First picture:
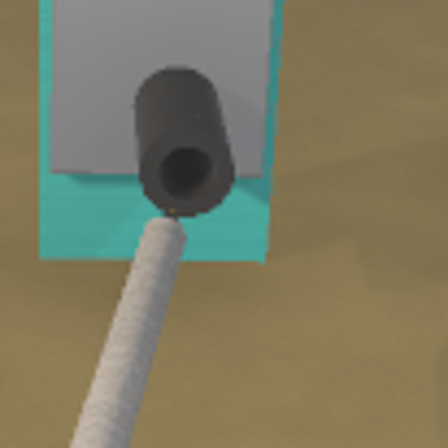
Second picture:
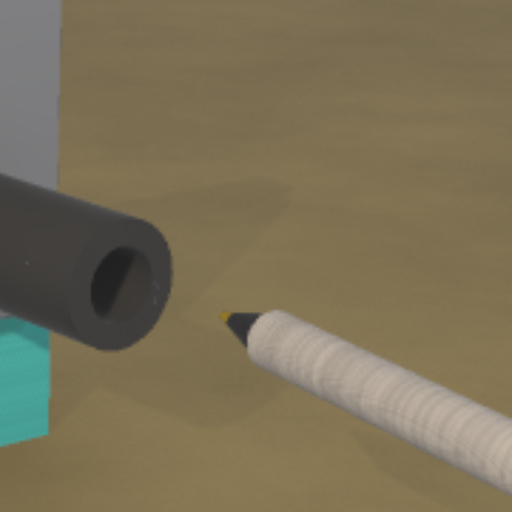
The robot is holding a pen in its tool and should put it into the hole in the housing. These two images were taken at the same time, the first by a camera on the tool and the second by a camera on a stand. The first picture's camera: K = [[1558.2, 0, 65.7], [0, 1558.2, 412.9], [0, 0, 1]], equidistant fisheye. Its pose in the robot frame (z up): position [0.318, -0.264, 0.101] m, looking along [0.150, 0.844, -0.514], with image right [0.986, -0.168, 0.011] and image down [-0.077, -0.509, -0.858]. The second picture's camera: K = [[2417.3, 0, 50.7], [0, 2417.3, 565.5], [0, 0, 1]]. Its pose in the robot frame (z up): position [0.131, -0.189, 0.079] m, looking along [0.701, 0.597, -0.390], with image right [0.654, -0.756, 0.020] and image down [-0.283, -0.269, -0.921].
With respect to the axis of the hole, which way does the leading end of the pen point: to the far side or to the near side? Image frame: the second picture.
Far side
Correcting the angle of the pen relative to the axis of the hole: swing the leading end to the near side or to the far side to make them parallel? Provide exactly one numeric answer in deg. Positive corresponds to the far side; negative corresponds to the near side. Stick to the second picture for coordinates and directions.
-9
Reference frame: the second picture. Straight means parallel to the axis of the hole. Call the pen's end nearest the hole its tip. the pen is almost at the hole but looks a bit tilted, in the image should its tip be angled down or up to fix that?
its tip should be angled down.
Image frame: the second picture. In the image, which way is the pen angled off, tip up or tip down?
Tip up
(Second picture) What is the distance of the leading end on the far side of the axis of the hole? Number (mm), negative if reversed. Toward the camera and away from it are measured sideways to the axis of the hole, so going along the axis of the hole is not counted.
-5.1
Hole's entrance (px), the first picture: x=187, y=173
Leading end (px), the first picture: x=172, y=210
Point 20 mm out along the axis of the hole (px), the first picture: x=192, y=212
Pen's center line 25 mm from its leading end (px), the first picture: x=155, y=266
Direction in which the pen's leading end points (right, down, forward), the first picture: [0.18, -0.50, 0.84]
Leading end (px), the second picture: x=221, y=314
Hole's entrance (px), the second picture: x=121, y=285
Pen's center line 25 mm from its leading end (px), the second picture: x=328, y=367
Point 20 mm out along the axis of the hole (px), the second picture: x=215, y=318
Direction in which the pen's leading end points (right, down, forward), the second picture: [-0.49, -0.35, 0.80]
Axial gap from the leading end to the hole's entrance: 25.8 mm
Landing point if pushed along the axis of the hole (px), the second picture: x=99, y=271
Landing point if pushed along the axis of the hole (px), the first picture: x=166, y=160
